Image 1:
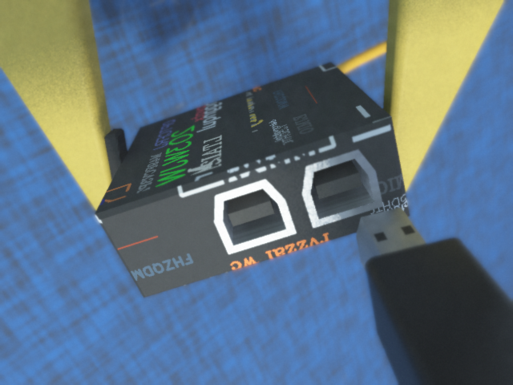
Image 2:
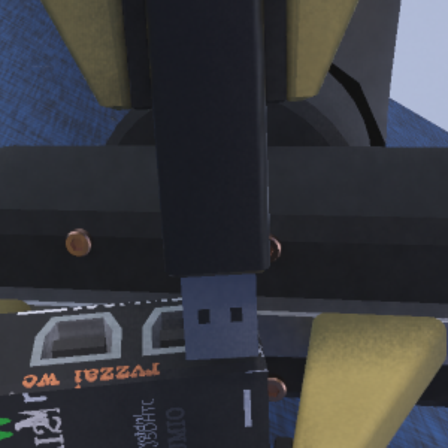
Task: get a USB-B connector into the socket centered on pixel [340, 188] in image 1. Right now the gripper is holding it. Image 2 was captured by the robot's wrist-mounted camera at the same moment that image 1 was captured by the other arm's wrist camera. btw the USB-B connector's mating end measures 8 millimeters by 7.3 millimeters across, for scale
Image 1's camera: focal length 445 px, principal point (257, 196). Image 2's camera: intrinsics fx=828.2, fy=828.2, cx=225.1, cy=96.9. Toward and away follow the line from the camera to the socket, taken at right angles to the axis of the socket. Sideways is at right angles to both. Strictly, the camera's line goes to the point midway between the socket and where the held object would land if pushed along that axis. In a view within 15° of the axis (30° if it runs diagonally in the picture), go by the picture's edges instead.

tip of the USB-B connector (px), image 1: (383, 232)
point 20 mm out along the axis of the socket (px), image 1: (385, 277)
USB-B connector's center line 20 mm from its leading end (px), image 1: (445, 337)
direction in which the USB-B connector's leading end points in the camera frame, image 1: [-0.06, -0.46, 0.88]
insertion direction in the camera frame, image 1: [-0.06, -0.46, 0.88]
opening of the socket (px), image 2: (185, 327)
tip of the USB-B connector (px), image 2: (221, 340)
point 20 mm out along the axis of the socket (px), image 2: (175, 180)
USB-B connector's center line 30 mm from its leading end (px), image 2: (208, 92)
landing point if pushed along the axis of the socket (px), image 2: (222, 361)
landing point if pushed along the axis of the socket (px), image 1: (377, 222)
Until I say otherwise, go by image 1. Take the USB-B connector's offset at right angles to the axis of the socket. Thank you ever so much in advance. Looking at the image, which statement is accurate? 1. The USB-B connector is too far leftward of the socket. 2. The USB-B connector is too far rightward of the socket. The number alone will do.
2
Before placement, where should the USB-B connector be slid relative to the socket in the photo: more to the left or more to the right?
It should be slid more to the left.
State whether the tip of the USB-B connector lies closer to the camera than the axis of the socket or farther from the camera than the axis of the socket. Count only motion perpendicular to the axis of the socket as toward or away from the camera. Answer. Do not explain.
farther
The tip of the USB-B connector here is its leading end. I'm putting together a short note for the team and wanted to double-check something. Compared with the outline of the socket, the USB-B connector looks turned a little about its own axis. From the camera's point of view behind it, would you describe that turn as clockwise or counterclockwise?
Clockwise
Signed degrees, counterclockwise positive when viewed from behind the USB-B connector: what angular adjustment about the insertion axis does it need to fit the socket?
+4
